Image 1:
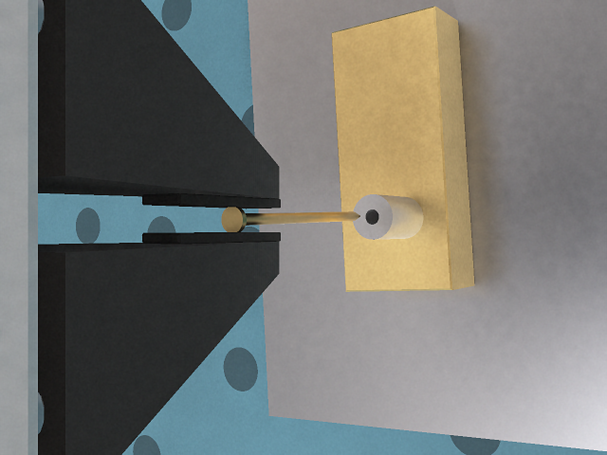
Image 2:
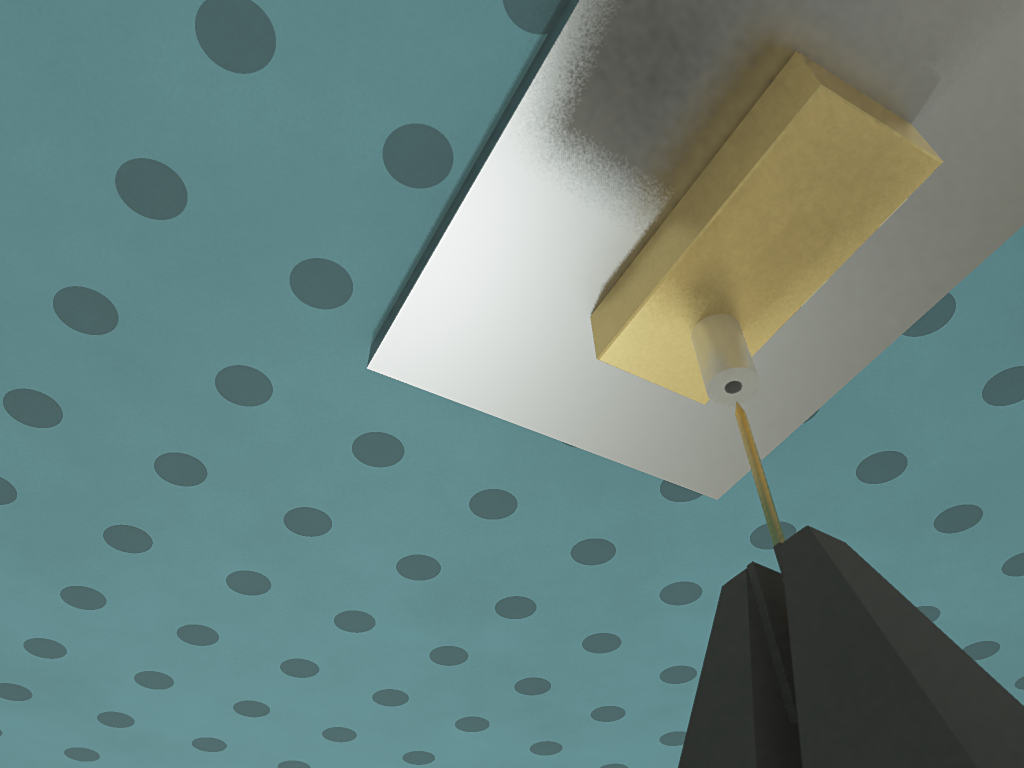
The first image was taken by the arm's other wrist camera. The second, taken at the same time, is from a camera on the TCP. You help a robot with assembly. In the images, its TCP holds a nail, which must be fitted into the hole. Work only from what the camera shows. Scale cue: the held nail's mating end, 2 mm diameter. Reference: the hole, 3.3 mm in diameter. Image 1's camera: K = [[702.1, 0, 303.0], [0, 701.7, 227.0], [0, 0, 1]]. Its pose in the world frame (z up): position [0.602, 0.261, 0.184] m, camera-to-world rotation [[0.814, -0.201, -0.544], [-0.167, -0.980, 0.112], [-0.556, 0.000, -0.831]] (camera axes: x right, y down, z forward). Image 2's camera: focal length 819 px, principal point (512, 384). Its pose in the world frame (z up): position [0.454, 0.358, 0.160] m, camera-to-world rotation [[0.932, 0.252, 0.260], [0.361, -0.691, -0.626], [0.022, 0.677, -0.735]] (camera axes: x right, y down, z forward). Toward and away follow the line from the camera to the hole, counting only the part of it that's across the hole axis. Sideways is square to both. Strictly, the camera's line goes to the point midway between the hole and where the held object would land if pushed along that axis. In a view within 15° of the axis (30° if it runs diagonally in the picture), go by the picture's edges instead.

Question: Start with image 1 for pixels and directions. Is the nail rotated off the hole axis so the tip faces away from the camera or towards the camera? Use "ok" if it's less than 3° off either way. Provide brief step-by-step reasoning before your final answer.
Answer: If it were straight, the nail would be seen about 29° from end-on
It's seen about 28° from end-on
Its tail end leans 29 - 28 = 1° towards the camera, so its tip points away from the camera
Answer: ok
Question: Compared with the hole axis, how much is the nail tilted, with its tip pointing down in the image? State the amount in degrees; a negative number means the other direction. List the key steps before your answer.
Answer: Tip at (360, 216)
30 mm back along its center line: (278, 218)
If it were straight, that would be at (276, 213)
The difference has a component of 4.7 px down in the image
At about 5.71 px/mm, that's 4.7 / 5.71 = 0.8 mm
Its tail end leans asin(0.8 / 30) = 2° that way, so its tip points up in the image
Answer: -2
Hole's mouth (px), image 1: (372, 216)
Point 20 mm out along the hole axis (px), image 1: (322, 215)
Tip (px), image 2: (736, 402)
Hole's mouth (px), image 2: (733, 387)
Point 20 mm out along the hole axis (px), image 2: (759, 468)
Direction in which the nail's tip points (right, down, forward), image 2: [-0.02, -0.70, 0.71]
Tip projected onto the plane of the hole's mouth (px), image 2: (731, 385)
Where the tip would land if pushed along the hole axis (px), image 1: (369, 216)
